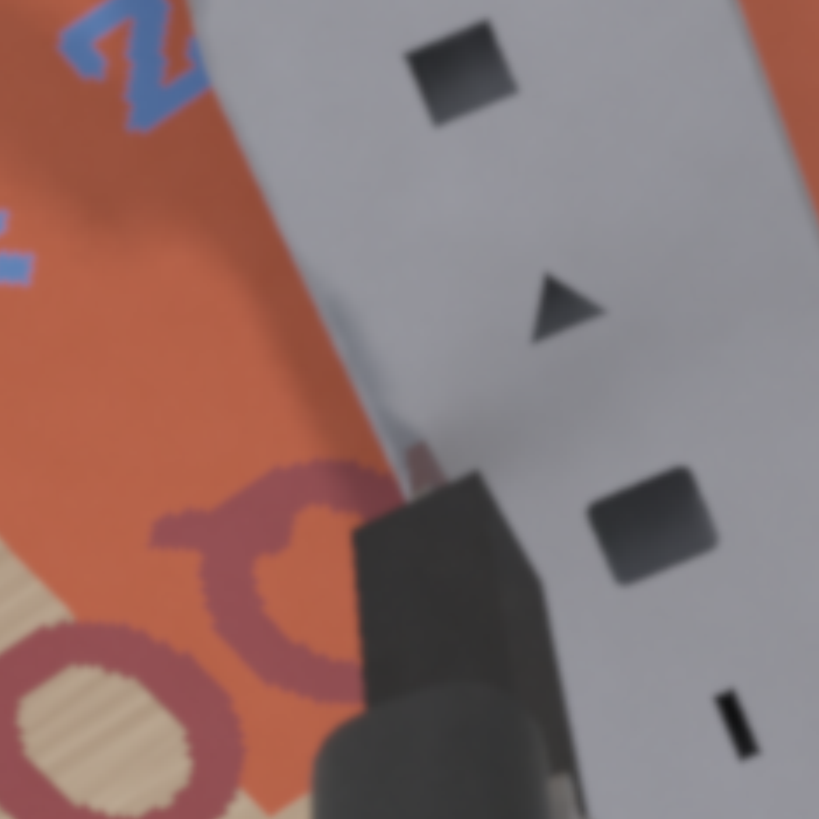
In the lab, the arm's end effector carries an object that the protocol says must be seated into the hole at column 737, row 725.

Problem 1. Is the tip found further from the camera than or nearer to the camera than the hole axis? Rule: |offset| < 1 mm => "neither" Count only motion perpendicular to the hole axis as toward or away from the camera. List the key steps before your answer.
Tip at (436, 479), hole at (737, 725)
Gap along the axis ≈ 0.5 mm
Pushed straight in, it lands at (434, 474)
Its miss has a component of 340.7 px nearer to the camera
Scale that way ≈ 12.69 px/mm
Offset = 340.7 / 12.69 = 26.8 mm
Answer: nearer

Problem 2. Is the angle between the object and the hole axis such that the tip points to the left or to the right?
right

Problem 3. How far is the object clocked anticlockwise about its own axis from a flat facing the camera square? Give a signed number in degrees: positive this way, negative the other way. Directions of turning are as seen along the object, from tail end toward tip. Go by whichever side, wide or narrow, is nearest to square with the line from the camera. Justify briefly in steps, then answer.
Across its tip, its midline runs from (426, 484) to (446, 475)
Square to the camera, that would run from (425, 481) to (447, 478)
So it's rolled about 20° anticlockwise
Answer: 20

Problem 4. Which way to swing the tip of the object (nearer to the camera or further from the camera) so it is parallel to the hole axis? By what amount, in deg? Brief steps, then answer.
If it were straight, the object would be seen about 37° from end-on
It's seen about 30° from end-on
Its tail end leans 37 - 30 = 7° nearer to the camera, so its tip points further from the camera
Answer: nearer, 7°

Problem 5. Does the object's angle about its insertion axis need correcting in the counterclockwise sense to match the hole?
No.

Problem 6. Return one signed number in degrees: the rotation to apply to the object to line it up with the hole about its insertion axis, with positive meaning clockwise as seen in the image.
6

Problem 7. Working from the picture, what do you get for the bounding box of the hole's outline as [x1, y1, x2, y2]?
[711, 686, 762, 762]

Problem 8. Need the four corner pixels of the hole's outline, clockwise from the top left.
(711, 696), (734, 686), (762, 753), (739, 762)

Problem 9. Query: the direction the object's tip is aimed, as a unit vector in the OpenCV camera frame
[-0.05, -0.30, 0.95]

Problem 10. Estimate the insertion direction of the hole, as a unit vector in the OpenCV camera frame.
[-0.16, -0.38, 0.91]

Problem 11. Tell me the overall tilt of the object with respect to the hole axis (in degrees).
9°
